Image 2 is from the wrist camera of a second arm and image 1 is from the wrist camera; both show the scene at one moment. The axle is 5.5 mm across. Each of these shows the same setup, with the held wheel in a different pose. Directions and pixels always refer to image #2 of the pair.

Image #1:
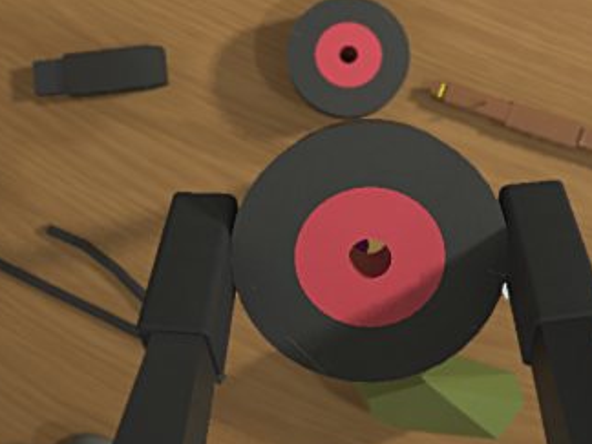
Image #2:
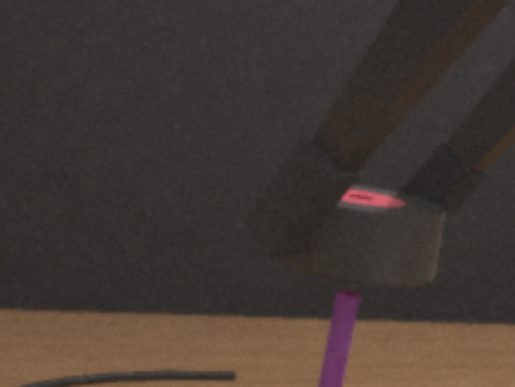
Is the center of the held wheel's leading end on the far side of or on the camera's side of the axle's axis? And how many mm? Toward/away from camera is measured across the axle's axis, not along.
3.8 mm to the far side
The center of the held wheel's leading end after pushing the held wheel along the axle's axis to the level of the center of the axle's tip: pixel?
x=345, y=289

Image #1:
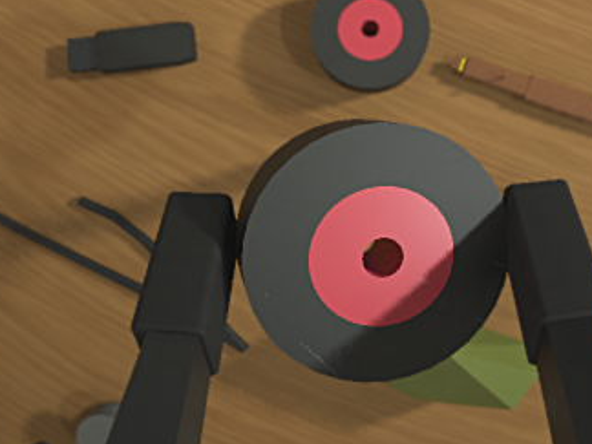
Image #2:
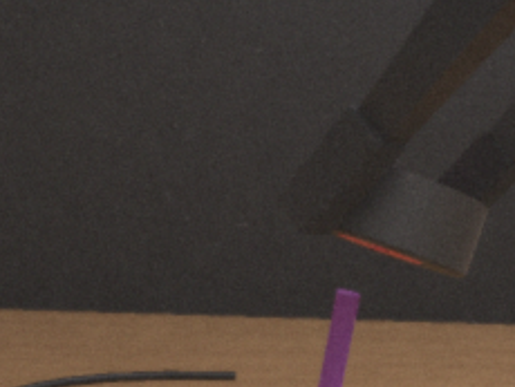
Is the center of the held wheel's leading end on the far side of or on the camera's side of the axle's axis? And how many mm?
3.2 mm to the camera's side
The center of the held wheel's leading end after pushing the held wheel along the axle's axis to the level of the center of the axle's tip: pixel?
x=369, y=300

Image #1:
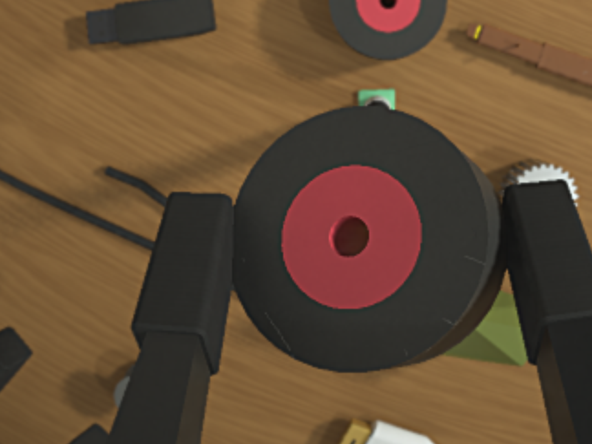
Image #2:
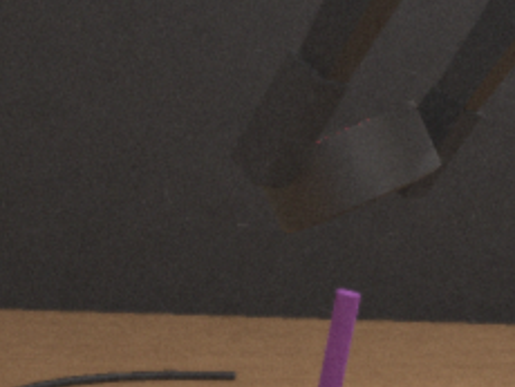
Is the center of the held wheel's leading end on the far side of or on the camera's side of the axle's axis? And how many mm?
0.6 mm to the camera's side
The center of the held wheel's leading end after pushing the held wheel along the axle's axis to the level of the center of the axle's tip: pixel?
x=343, y=292

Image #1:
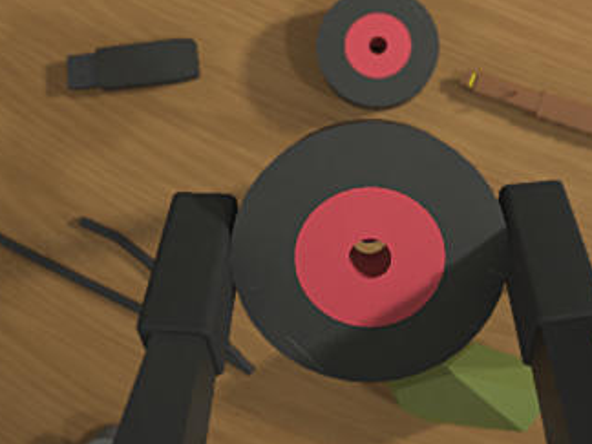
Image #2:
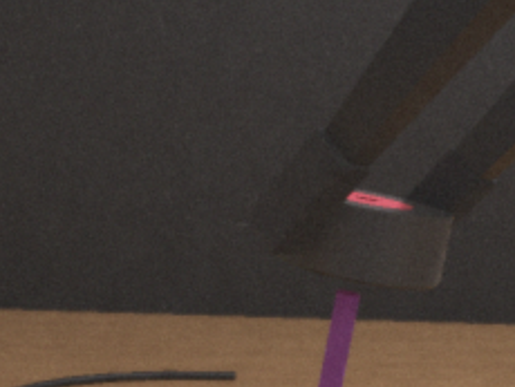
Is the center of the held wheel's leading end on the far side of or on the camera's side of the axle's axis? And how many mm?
0.0 mm
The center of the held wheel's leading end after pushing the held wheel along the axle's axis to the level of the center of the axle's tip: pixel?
x=348, y=293

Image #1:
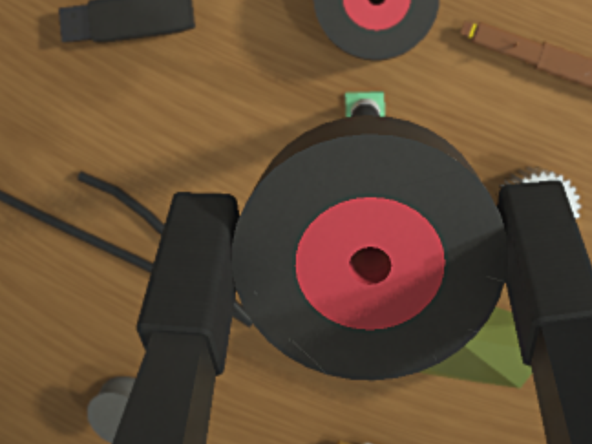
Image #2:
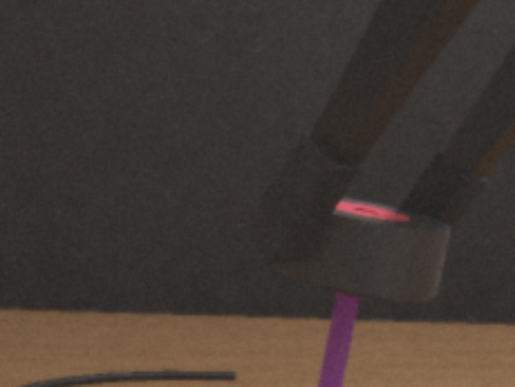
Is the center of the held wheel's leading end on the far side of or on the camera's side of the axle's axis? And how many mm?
0.0 mm
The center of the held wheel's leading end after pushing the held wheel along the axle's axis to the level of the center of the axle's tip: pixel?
x=348, y=293

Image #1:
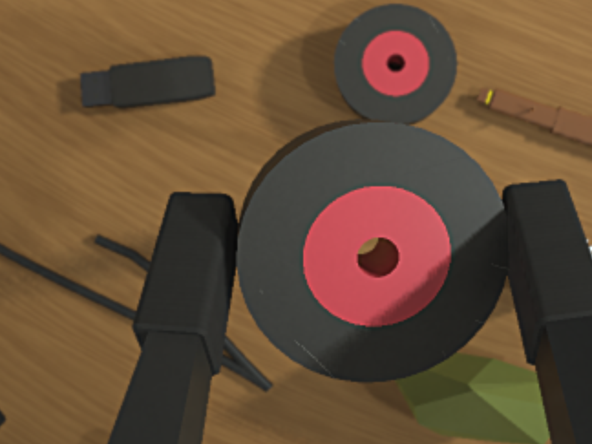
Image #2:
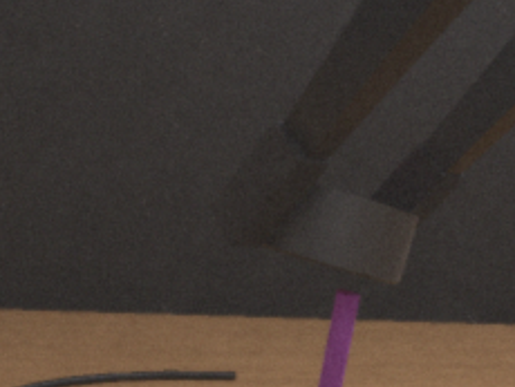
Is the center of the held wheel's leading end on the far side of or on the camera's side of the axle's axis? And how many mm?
1.8 mm to the camera's side
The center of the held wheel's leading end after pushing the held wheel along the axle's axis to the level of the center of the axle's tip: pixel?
x=310, y=286
